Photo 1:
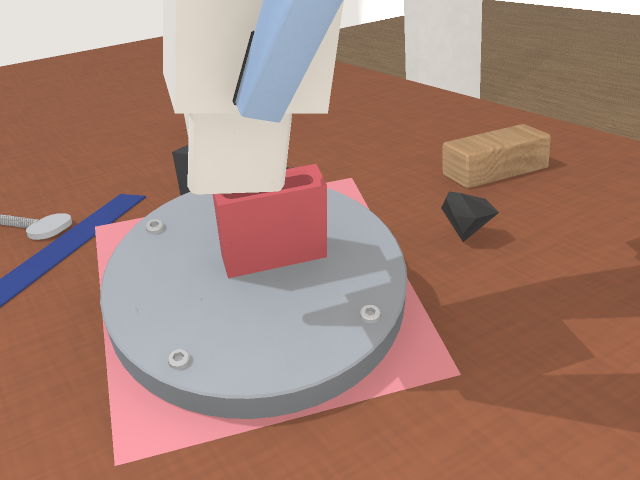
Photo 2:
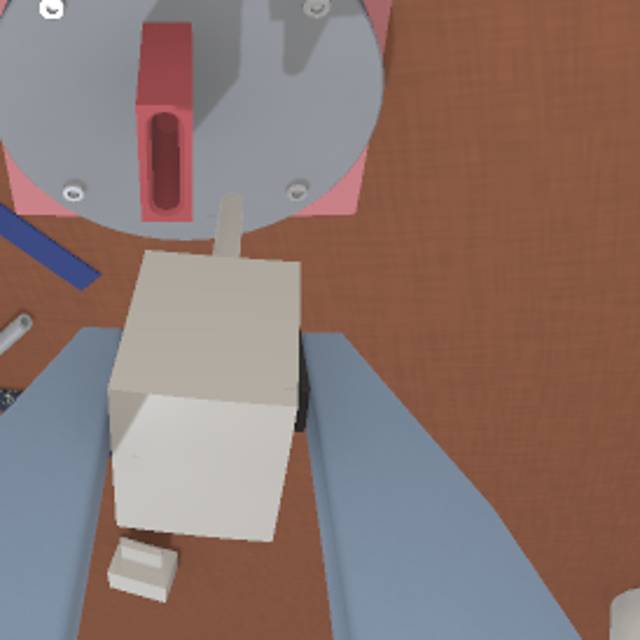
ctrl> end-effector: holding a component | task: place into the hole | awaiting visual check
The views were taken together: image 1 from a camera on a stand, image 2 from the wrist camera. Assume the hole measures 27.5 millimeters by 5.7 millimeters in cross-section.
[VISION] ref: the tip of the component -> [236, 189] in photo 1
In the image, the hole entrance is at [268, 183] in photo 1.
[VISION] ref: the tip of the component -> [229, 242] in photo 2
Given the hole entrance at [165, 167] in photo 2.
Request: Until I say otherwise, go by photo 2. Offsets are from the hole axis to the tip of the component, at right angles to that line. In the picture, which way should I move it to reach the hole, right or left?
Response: left

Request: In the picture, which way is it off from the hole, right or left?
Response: right

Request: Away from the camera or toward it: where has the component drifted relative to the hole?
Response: Away from it

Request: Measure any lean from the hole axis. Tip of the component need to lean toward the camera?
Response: Yes

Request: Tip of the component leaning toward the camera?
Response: No

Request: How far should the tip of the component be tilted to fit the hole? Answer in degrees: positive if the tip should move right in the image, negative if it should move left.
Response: -6.6°

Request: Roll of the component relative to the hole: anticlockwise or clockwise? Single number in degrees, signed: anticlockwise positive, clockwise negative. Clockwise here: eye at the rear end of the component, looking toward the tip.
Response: -0.5

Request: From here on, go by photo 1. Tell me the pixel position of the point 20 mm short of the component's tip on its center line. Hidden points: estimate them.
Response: [241, 120]

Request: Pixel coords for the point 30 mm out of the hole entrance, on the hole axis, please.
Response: [262, 95]

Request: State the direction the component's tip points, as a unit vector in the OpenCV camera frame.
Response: [-0.13, 0.83, 0.54]

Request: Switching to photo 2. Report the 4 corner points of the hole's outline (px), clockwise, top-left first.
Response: [150, 116], [178, 116], [179, 212], [153, 212]

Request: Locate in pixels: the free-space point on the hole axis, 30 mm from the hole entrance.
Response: [161, 278]

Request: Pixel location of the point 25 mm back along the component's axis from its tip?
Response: [219, 324]

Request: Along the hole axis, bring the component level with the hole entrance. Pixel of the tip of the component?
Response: [228, 205]

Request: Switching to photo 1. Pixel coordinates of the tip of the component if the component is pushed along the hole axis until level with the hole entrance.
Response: [240, 219]

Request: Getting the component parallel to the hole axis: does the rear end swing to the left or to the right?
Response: Left

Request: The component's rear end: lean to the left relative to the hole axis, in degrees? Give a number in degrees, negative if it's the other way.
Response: -8.8
